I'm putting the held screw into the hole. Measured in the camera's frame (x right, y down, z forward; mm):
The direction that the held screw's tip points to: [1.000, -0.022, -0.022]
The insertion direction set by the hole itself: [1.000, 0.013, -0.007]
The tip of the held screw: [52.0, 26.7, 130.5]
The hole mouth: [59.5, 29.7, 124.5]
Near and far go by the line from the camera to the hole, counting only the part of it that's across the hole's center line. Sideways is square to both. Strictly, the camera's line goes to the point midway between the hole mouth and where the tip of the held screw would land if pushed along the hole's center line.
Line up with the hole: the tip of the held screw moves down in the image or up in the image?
down
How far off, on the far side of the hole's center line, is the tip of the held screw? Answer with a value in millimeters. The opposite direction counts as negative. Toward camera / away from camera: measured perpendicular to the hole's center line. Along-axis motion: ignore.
5.2
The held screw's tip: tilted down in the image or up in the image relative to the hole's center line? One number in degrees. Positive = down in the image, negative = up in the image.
-2
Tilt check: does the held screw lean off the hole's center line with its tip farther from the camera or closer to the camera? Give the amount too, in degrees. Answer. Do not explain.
1° closer
